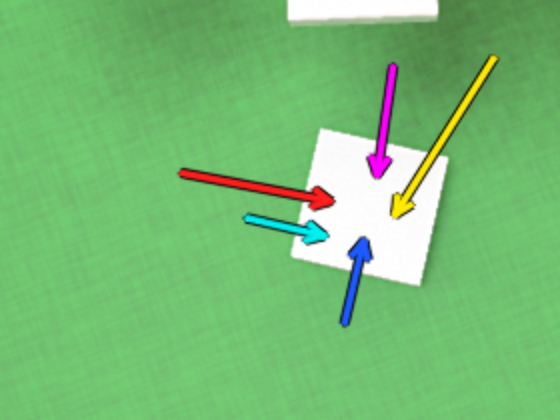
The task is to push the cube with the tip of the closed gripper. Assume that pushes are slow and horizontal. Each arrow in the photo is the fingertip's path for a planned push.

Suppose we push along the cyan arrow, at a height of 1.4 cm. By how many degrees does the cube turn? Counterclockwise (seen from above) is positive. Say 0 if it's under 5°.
15
